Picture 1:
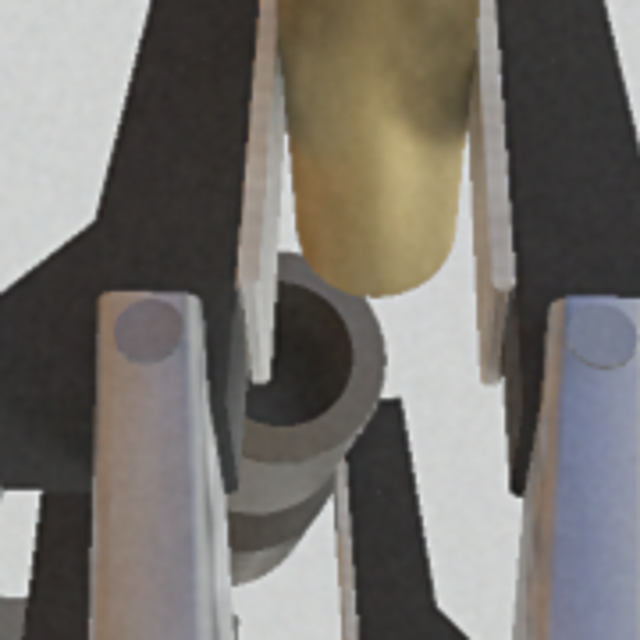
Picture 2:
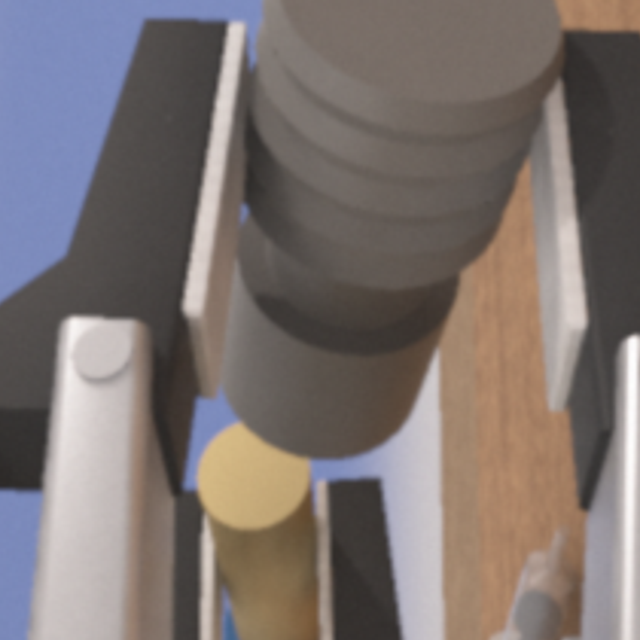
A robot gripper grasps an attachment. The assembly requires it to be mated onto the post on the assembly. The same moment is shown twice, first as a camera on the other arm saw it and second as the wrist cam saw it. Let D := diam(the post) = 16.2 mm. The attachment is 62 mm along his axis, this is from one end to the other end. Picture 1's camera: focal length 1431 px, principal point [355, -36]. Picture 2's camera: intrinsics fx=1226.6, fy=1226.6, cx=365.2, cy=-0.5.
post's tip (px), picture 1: [375, 222]
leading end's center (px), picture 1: [280, 351]
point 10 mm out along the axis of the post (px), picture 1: [375, 265]
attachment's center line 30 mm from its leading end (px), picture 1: [246, 427]
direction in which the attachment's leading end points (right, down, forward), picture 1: [0.20, -0.56, -0.81]
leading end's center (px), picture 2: [319, 365]
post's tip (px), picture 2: [253, 472]
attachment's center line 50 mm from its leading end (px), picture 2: [396, 87]
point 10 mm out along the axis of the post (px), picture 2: [247, 439]
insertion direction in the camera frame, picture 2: [0.03, 0.72, 0.69]
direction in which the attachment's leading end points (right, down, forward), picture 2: [-0.18, 0.74, 0.65]
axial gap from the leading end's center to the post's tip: 31 mm
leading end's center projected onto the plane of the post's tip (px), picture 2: [331, 476]
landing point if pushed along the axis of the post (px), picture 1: [265, 234]
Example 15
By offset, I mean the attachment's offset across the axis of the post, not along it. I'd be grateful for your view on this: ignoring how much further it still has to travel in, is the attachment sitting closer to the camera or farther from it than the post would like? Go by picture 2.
closer
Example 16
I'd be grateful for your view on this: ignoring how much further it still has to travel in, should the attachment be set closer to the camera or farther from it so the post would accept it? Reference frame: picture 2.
farther
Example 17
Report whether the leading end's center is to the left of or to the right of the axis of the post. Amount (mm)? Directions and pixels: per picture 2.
right, 11 mm
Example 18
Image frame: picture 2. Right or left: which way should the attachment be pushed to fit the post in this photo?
It should be pushed to the left.
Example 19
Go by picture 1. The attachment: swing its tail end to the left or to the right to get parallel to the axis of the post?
right
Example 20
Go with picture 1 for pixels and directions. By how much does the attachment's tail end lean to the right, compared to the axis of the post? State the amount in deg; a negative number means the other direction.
-12
